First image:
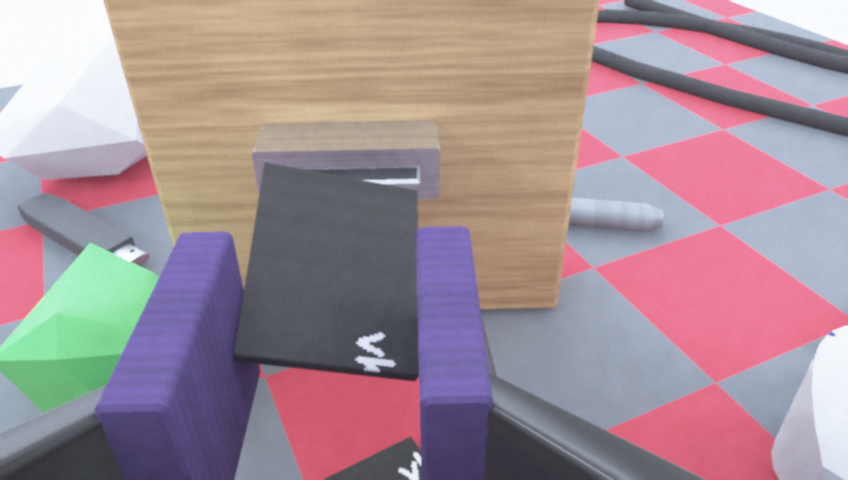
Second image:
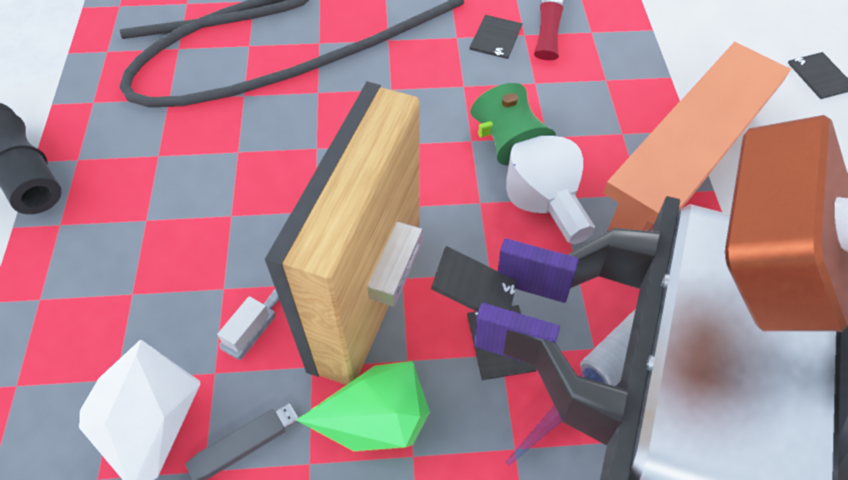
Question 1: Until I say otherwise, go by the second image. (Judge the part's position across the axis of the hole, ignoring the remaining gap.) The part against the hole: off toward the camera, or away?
toward the camera
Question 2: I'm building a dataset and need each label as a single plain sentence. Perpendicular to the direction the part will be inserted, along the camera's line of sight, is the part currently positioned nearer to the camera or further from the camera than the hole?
It is positioned nearer to the camera.
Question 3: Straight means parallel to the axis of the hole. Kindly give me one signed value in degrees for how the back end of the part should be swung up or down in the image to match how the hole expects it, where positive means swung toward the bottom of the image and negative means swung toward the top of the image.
-9°
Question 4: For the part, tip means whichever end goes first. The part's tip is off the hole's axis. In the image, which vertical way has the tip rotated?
Up
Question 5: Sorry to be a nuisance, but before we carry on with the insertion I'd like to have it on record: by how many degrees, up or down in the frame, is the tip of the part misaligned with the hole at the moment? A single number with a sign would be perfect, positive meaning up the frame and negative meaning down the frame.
+9°
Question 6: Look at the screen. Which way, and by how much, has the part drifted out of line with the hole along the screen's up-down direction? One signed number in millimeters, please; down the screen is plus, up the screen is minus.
-4 mm
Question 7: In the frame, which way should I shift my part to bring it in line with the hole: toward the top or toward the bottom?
bottom
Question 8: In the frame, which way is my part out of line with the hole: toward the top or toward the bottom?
top
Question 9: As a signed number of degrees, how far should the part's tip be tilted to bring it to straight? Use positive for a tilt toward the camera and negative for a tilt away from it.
-15°
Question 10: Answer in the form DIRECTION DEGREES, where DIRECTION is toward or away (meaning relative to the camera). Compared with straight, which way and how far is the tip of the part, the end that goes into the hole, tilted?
toward 15
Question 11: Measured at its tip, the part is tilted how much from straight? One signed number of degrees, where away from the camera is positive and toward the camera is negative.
-15°
